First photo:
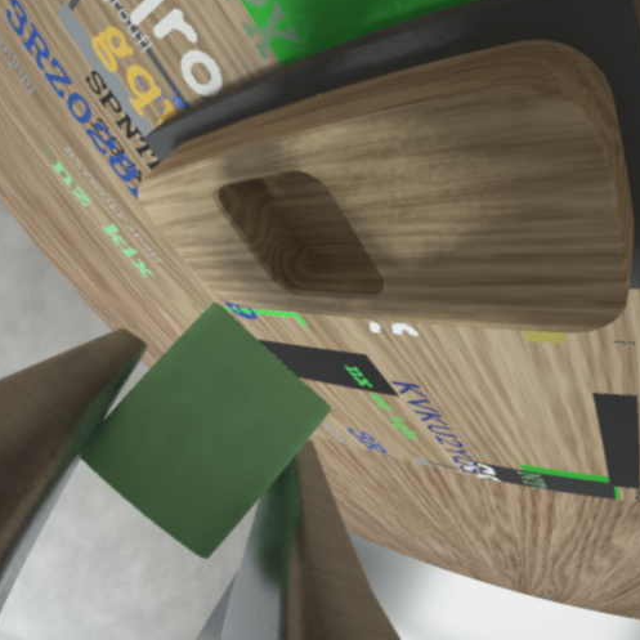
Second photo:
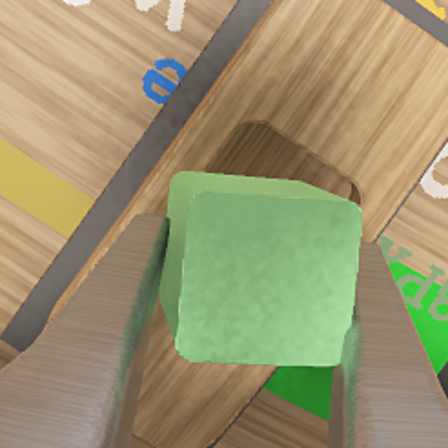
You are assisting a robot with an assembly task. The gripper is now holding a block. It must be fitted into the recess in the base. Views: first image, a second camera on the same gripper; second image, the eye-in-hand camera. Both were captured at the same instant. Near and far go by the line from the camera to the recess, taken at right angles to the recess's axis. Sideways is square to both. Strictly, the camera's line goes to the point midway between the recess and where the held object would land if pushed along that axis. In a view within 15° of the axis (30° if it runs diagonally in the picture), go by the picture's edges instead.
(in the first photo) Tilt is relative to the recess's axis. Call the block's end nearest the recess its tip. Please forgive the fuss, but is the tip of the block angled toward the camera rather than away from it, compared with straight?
Yes
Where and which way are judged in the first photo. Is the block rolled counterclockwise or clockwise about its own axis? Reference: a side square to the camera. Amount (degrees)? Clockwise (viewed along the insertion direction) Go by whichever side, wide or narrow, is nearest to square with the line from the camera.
7° clockwise
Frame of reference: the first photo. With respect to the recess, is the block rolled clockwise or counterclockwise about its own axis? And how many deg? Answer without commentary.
29° counterclockwise
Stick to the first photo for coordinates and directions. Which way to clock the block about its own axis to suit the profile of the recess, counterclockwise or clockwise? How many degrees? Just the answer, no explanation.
29° clockwise
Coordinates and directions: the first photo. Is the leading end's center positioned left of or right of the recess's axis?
right
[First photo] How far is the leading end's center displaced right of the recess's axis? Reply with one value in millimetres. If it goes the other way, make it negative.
6.7
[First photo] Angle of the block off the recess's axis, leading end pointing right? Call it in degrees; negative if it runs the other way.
7
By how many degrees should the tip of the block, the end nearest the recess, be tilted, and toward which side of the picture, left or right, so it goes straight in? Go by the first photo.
7° to the left
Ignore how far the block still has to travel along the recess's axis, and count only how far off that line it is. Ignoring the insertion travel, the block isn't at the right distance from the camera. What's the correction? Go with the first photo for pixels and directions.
Bring it closer to the camera.
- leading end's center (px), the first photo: (260, 360)
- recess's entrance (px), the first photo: (295, 242)
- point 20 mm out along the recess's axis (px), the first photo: (232, 327)
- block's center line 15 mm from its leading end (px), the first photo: (199, 429)
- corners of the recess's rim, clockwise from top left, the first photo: (207, 190), (312, 169), (391, 298), (284, 292)
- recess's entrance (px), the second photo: (267, 215)
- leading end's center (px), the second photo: (235, 245)
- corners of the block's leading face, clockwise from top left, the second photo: (171, 169), (311, 181), (297, 316), (157, 308)
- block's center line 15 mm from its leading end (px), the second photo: (251, 262)
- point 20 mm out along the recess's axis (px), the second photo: (275, 247)
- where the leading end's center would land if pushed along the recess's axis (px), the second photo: (231, 210)
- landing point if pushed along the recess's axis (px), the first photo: (323, 266)
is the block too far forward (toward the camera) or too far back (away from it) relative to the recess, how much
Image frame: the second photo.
too far forward, 2.0 mm
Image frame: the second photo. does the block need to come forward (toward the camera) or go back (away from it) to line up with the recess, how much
back, 2.0 mm
